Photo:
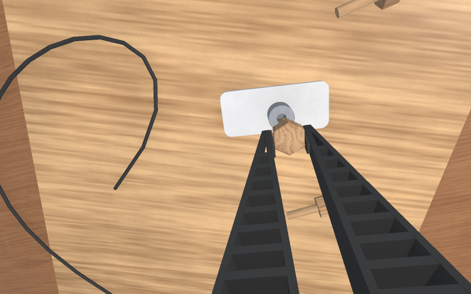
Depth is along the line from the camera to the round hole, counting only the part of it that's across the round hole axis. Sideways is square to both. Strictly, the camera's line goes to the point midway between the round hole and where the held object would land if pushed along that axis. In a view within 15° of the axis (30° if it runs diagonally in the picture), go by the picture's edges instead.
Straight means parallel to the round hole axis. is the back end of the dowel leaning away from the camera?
no
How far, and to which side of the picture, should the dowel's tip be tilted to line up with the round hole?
2° to the left
